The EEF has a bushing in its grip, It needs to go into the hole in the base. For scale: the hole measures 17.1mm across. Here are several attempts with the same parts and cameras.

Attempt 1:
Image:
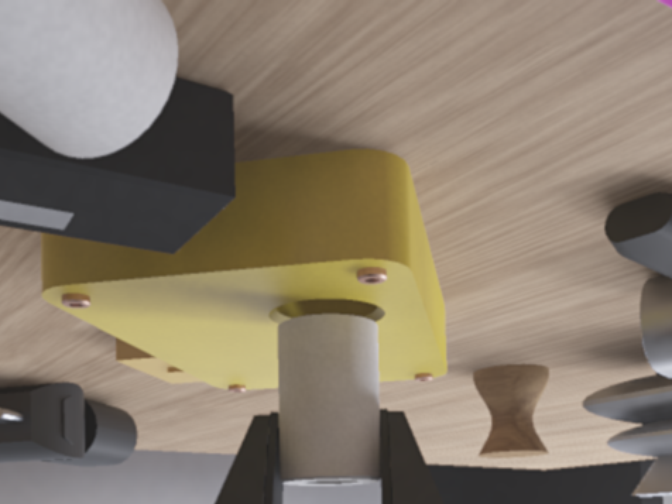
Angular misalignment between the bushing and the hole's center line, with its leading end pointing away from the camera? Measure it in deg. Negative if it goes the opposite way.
0

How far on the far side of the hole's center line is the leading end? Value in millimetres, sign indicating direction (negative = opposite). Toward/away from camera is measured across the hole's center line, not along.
0.0

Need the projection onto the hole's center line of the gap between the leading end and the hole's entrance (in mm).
2.1 mm

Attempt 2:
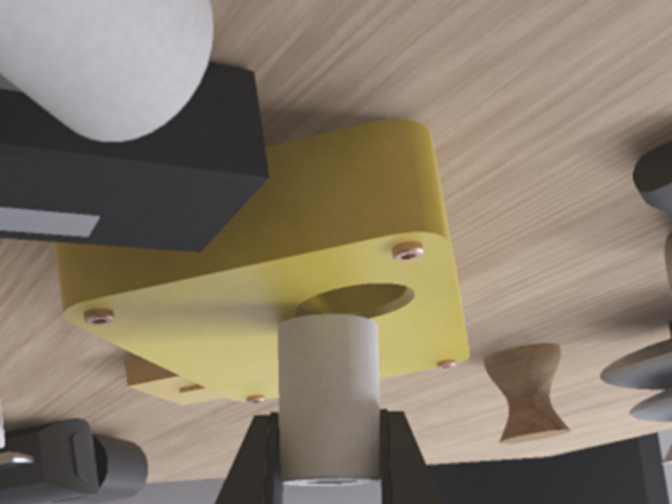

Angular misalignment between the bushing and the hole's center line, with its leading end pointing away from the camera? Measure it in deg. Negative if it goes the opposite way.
-1

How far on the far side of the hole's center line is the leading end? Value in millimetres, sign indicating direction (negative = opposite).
5.1

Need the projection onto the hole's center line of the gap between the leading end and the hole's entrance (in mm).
1.7 mm

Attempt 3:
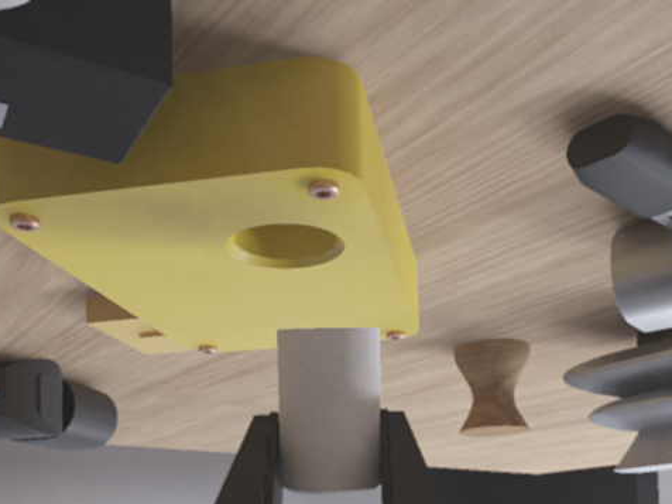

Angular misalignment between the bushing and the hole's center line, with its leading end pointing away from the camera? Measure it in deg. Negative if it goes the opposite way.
-14

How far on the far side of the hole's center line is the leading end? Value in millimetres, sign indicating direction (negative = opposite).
-0.7

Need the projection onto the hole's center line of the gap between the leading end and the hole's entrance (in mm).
14.0 mm

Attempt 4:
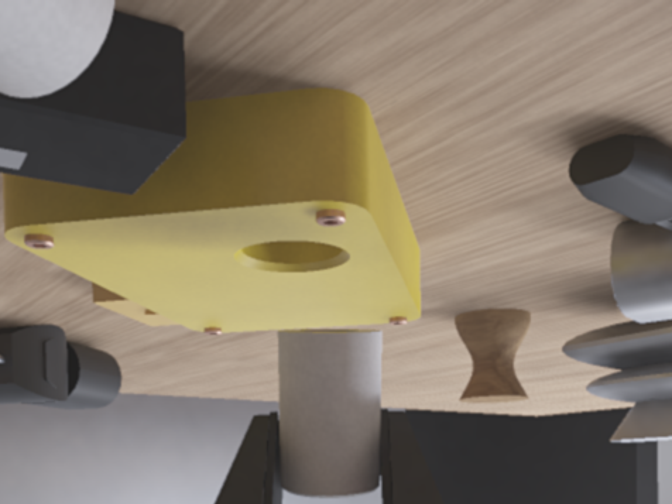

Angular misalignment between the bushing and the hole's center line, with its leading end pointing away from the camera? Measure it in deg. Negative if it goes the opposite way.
-13

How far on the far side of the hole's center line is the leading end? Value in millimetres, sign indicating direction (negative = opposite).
-6.2

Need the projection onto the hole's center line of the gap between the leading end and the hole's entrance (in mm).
13.5 mm

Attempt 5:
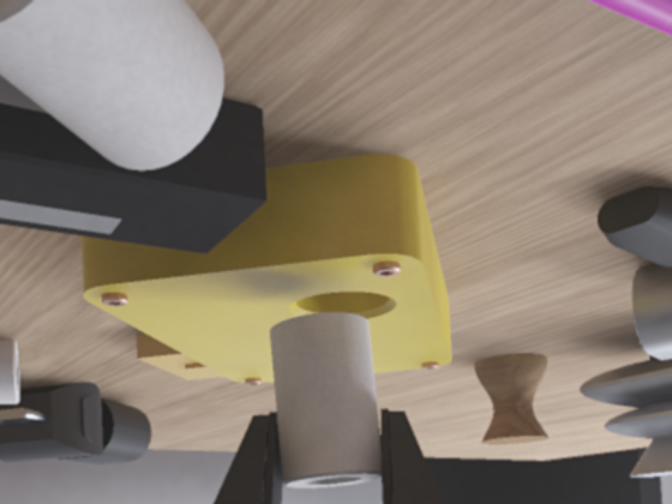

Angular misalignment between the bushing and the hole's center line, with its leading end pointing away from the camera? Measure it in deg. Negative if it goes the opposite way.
2

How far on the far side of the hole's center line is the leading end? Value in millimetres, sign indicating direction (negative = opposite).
-10.3

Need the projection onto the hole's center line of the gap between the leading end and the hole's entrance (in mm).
6.3 mm
